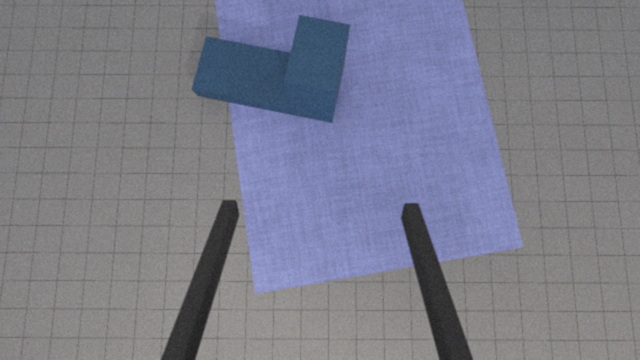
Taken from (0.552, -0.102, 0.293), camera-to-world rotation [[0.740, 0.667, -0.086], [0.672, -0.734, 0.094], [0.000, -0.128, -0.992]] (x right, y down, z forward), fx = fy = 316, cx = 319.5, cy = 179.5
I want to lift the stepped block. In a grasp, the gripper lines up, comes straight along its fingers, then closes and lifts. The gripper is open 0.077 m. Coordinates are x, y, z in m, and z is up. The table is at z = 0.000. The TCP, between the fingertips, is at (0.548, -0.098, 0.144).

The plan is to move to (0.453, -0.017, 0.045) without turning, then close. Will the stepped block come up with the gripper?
Yes

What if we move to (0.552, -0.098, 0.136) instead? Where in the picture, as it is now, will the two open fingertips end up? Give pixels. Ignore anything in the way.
(248, 212) and (403, 215)

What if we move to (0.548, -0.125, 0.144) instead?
(198, 250) and (364, 252)
